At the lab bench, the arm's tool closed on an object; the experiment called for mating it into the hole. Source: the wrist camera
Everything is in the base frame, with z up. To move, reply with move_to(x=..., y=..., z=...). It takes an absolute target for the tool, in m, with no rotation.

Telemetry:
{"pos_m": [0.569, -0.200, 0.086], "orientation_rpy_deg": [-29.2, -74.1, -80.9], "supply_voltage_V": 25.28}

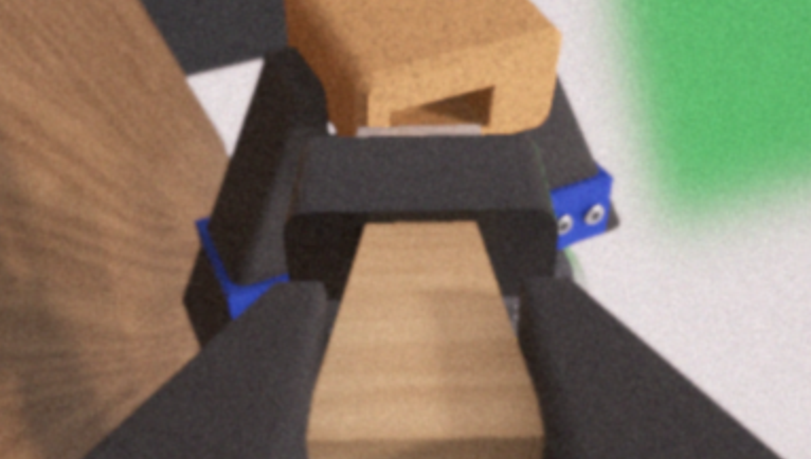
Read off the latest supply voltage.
25.28 V

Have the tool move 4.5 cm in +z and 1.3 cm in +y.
move_to(x=0.569, y=-0.187, z=0.131)
